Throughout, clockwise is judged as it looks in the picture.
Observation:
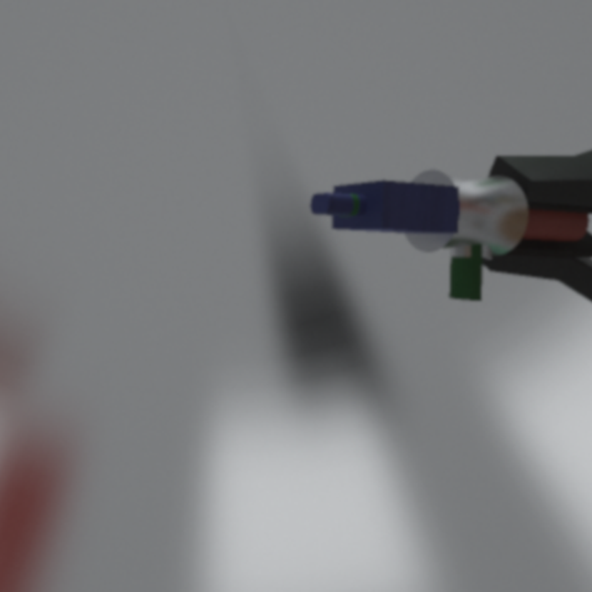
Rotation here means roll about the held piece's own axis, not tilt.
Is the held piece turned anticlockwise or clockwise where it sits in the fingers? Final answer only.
anticlockwise
